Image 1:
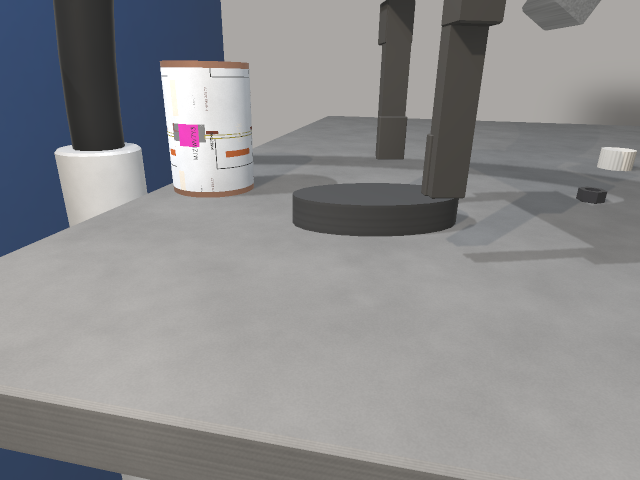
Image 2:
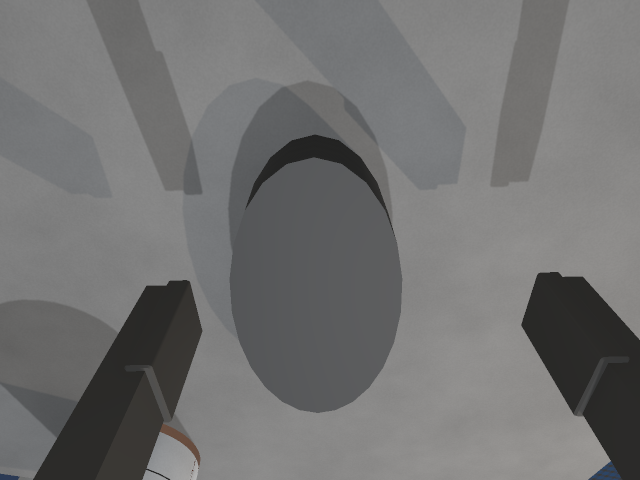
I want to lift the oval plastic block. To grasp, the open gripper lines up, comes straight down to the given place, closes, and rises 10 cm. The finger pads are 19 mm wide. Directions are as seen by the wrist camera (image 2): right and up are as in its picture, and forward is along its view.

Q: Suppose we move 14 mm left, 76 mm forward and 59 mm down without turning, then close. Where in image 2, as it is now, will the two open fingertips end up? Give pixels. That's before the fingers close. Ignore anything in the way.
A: (215, 399) and (421, 395)

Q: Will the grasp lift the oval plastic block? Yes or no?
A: No

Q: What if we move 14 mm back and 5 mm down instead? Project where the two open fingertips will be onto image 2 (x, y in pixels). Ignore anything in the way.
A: (181, 332) and (554, 324)

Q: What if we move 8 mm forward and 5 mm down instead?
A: (204, 318) and (515, 312)

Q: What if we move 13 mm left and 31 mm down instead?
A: (156, 406) and (486, 400)
